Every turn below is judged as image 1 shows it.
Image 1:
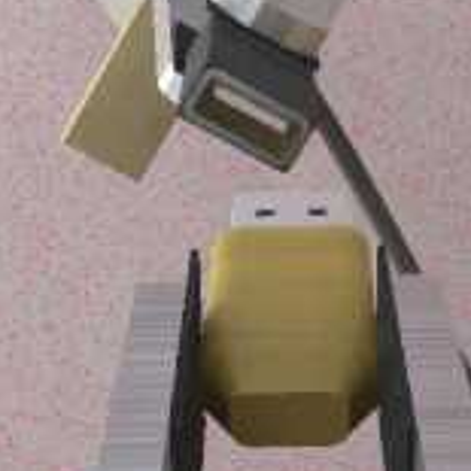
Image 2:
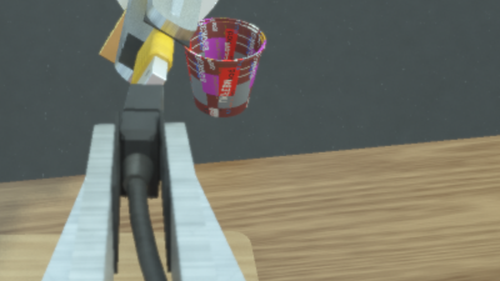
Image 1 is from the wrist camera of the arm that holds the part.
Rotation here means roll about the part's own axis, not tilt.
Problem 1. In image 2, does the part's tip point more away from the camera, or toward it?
Toward
